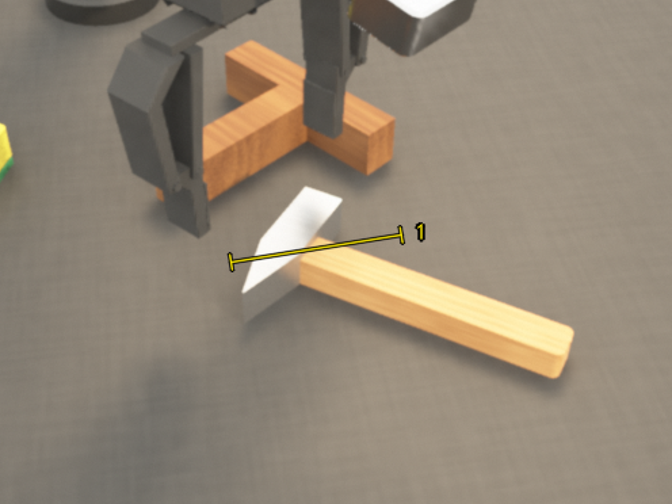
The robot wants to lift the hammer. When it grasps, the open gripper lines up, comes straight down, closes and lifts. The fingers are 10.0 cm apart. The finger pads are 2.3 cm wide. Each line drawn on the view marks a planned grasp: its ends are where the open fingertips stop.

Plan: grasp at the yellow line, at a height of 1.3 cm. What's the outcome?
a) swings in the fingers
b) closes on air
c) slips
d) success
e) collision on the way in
d
